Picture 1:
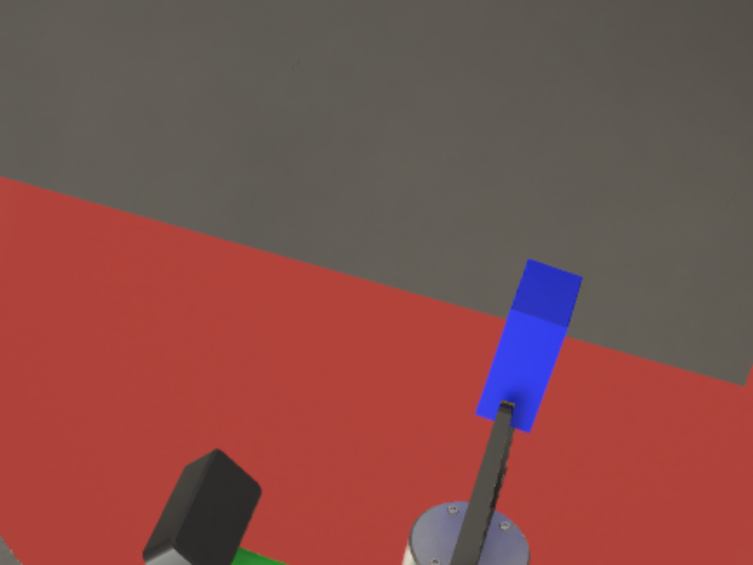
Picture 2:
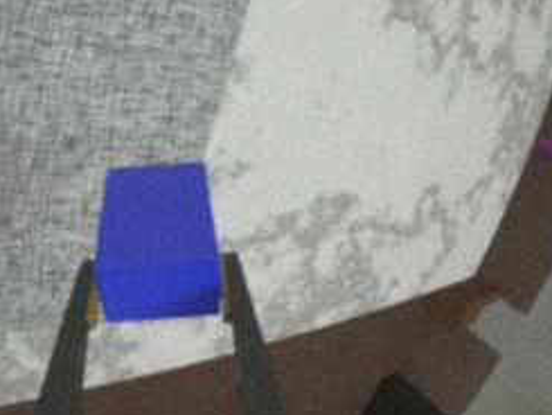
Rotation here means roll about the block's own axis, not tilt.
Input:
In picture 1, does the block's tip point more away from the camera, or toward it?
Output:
Toward
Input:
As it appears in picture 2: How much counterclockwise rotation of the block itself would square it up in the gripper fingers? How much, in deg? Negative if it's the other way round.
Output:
0
